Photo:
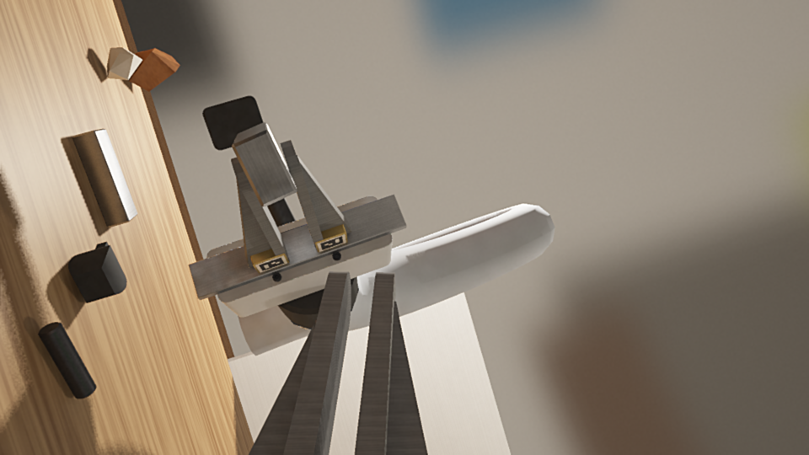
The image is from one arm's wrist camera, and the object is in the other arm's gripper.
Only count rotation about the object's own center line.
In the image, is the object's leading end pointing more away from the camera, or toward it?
toward

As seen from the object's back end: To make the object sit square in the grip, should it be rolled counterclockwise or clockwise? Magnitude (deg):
6° counterclockwise
